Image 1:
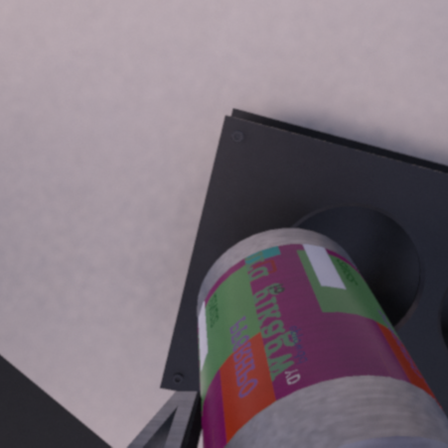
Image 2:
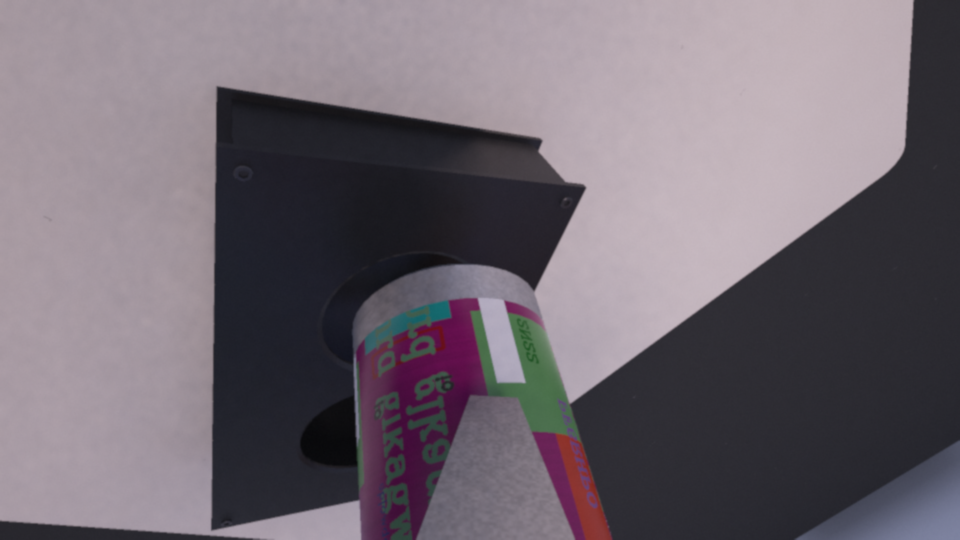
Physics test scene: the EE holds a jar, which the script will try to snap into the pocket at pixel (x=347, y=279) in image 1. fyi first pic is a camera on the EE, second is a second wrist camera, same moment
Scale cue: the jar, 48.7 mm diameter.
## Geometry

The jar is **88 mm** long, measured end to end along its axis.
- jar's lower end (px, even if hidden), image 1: (280, 297)
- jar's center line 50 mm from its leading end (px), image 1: (321, 432)
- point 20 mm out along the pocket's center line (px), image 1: (356, 305)
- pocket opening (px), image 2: (406, 318)
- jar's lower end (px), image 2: (446, 317)
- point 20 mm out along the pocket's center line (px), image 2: (423, 366)
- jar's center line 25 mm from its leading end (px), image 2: (461, 405)
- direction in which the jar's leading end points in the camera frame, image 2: [-0.19, -0.78, 0.60]
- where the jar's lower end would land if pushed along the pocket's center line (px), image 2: (421, 260)
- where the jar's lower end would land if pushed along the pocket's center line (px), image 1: (279, 267)
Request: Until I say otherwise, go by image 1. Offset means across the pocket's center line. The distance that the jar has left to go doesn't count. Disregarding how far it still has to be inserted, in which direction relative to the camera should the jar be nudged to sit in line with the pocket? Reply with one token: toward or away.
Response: away
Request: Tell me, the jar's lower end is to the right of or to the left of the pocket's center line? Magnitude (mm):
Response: left, 23 mm
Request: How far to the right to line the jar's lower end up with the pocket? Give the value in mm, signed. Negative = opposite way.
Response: 23
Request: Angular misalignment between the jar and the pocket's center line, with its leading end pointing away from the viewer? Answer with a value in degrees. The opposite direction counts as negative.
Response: -11
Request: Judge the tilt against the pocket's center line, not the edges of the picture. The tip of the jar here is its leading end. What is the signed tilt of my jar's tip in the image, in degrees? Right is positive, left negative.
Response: -8°
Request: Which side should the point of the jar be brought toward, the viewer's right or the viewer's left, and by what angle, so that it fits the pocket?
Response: The viewer's right, 8°
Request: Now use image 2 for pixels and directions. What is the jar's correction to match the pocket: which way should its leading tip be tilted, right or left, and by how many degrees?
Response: Left, 11 degrees
